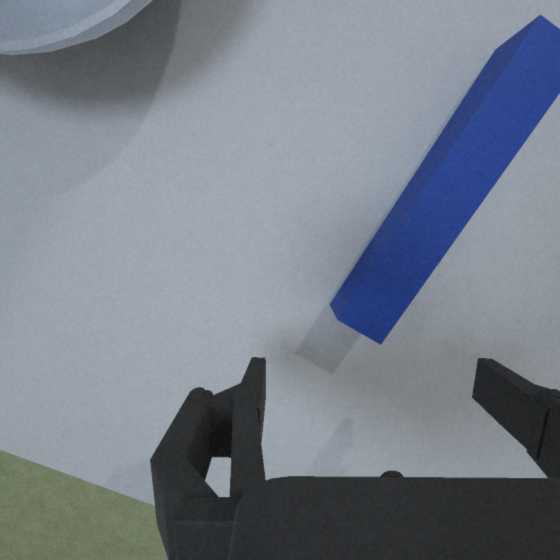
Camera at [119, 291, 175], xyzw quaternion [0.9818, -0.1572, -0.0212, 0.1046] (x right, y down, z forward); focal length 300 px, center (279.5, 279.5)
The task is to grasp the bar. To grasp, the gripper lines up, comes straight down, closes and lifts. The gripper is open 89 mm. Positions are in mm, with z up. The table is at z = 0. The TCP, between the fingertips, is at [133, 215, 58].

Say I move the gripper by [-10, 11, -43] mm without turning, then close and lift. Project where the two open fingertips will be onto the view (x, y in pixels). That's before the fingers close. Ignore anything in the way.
[246, 325] and [404, 325]

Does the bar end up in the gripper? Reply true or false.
false
